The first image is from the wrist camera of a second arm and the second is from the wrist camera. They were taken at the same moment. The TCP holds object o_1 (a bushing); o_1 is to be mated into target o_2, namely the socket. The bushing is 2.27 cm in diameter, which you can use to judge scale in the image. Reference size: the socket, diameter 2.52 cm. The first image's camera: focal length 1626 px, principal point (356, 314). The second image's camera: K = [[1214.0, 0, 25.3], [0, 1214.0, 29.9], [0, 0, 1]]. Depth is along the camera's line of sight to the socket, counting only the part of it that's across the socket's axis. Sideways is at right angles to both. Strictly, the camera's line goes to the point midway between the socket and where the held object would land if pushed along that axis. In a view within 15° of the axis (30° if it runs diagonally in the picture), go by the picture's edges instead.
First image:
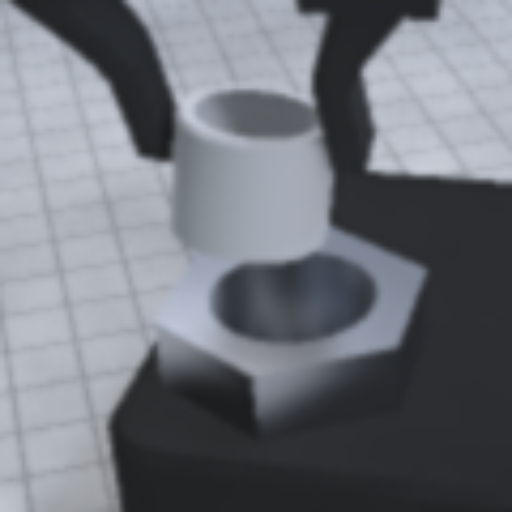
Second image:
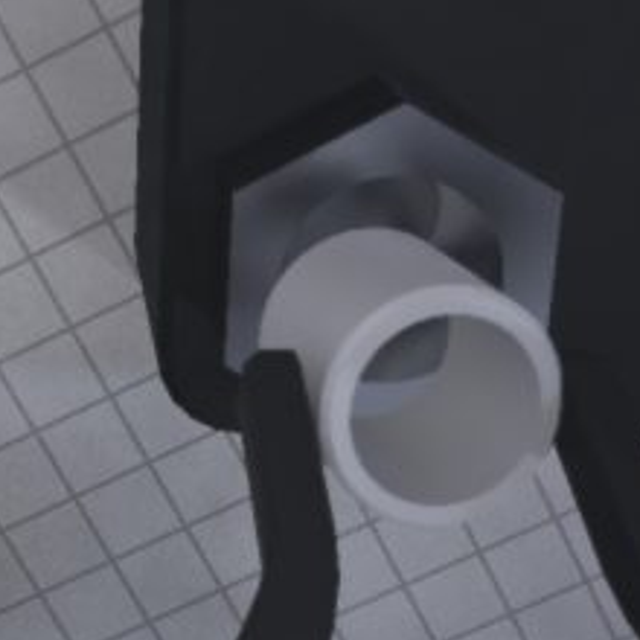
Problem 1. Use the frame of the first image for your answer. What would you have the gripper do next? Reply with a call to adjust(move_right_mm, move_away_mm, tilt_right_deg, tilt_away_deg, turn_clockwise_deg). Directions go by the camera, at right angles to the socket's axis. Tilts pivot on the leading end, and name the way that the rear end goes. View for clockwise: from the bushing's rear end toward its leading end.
adjust(5.7, -1.3, -9, -4, 0)
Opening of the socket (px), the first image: (293, 295)
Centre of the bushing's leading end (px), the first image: (248, 227)
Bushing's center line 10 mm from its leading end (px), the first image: (253, 163)
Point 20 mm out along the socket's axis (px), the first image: (284, 176)
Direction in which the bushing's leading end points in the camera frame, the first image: [-0.10, 0.87, 0.48]
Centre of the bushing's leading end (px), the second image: (366, 335)
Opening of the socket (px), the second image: (391, 281)
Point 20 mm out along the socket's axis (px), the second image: (452, 373)
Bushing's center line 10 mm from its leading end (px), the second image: (408, 375)
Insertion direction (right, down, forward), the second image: [0.00, -0.24, 0.97]
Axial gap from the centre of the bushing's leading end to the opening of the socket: 11.5 mm
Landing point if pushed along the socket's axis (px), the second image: (338, 285)
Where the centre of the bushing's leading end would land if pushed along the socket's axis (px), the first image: (254, 293)
